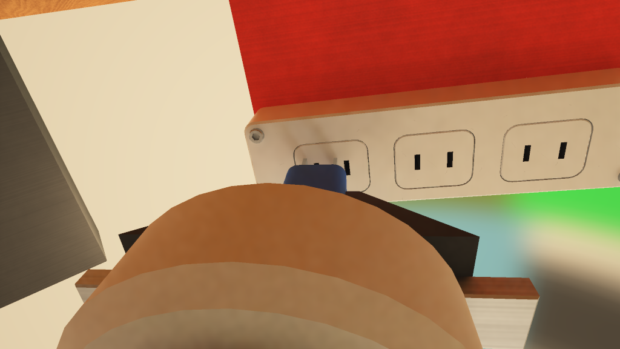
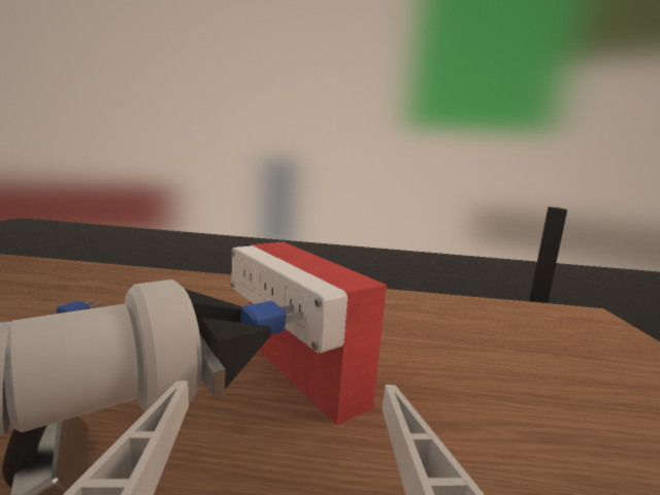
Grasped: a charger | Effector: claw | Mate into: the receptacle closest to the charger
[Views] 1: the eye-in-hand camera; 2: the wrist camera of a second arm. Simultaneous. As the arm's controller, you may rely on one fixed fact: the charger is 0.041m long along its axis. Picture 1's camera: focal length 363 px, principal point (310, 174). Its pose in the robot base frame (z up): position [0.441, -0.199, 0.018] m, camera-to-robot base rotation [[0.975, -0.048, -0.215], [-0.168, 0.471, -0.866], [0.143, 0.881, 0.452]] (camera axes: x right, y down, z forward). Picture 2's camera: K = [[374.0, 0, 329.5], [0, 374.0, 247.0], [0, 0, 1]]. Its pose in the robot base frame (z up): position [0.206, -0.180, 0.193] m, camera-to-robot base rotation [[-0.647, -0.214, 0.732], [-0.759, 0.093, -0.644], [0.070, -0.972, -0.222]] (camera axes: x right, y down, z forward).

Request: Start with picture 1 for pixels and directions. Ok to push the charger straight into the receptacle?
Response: No. Roll the charger 4 degrees counterclockwise, as seen from its rear end. Move the charger 5.1 mm right and 1.5 mm away from the camera. Then slide it straight in.
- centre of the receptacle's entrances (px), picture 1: (332, 169)
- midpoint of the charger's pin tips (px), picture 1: (320, 164)
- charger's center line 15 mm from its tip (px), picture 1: (317, 181)
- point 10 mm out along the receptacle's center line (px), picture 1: (330, 180)
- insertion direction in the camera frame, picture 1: [0.11, -0.47, 0.88]
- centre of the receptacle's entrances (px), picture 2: (295, 306)
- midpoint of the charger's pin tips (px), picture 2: (298, 311)
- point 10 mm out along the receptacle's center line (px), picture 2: (283, 308)
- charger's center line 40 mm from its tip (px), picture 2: (247, 322)
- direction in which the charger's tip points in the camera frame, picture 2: [0.80, -0.08, 0.60]
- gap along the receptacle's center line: 0.2 mm
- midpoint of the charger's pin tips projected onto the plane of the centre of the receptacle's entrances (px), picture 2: (298, 311)
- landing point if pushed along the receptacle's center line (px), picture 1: (320, 164)

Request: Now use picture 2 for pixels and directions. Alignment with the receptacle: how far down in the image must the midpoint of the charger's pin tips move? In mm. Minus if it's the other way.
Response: -4.4

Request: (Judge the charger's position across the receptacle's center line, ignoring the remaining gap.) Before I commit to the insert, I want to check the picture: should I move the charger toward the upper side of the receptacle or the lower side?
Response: Move it toward the upper side in the picture.
